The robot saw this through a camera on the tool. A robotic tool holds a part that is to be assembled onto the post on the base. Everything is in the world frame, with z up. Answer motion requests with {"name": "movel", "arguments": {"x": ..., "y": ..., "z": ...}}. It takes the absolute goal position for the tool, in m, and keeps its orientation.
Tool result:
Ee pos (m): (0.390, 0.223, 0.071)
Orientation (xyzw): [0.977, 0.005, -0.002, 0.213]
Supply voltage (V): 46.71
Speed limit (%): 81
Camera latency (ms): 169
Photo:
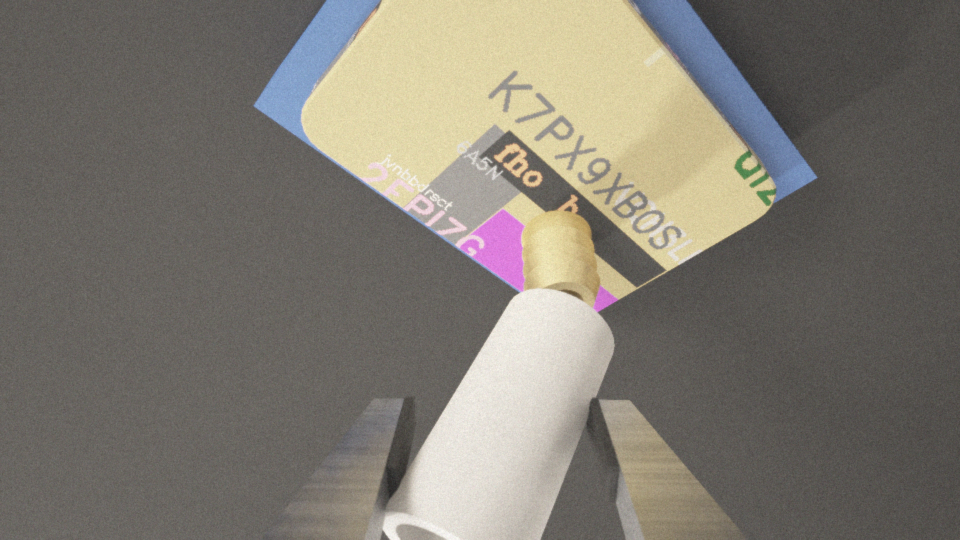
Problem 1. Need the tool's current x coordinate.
0.390 m
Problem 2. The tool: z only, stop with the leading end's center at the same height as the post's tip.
{"name": "movel", "arguments": {"x": 0.390, "y": 0.223, "z": 0.063}}
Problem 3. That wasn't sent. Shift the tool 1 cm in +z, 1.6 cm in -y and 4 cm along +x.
{"name": "movel", "arguments": {"x": 0.430, "y": 0.207, "z": 0.081}}
